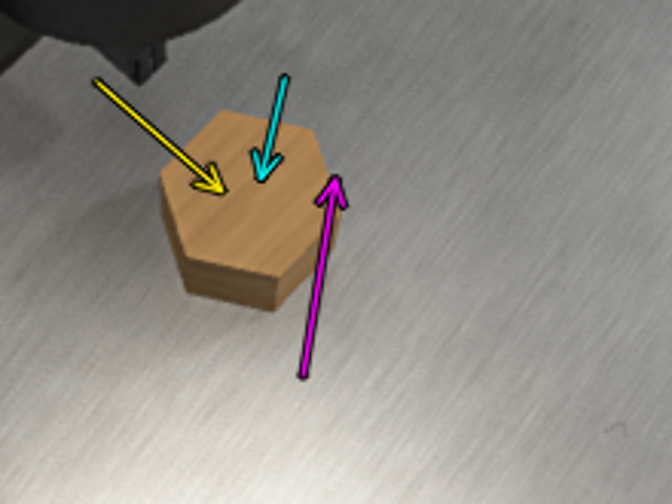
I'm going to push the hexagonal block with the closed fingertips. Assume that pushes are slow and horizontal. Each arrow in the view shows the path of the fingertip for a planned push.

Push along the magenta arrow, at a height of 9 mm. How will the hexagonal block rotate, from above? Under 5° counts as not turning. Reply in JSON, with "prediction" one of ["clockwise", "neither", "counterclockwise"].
{"prediction": "counterclockwise"}
